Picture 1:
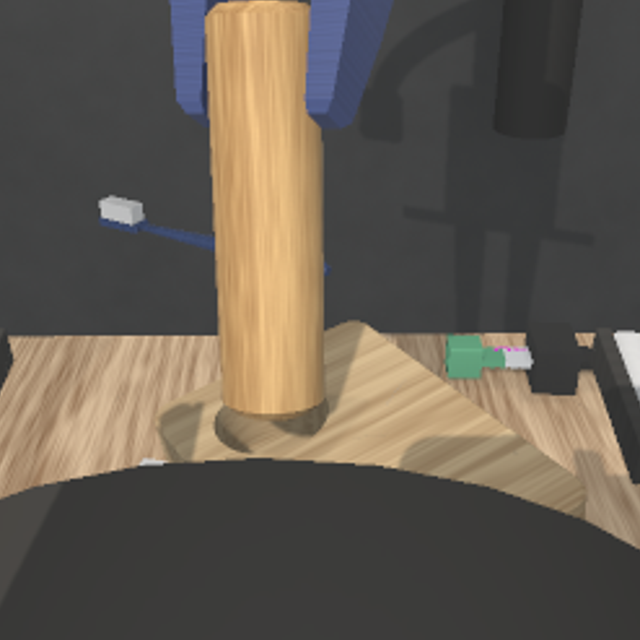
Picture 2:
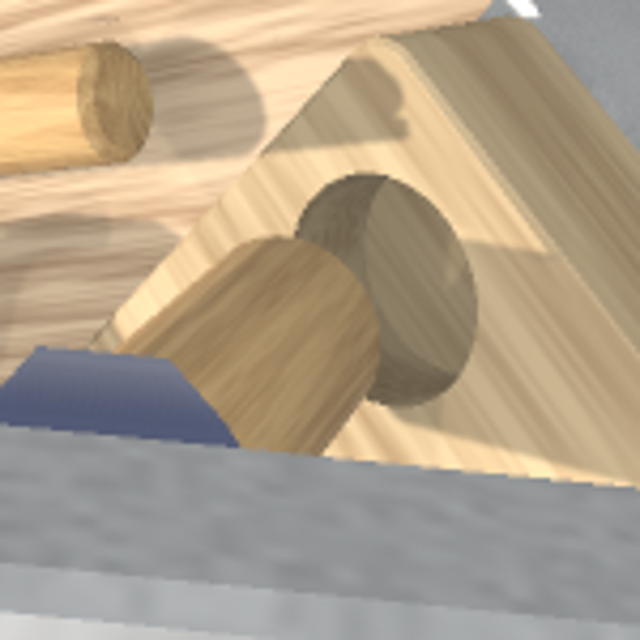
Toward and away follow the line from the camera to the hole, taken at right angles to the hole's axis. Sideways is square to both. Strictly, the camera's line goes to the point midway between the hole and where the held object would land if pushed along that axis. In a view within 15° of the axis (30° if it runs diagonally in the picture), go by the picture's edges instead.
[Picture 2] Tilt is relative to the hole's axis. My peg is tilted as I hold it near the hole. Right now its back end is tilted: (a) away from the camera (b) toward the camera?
b
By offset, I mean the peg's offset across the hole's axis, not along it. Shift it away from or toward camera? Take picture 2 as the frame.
Toward
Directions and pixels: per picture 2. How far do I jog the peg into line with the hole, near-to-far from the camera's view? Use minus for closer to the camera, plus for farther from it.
-6.9 mm
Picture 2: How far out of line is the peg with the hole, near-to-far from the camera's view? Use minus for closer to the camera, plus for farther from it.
+6.9 mm
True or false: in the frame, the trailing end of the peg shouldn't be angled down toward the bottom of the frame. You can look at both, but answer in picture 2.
True
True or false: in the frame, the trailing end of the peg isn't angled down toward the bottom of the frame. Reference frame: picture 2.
False
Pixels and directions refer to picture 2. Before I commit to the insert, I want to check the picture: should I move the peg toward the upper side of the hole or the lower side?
Move it toward the upper side in the picture.
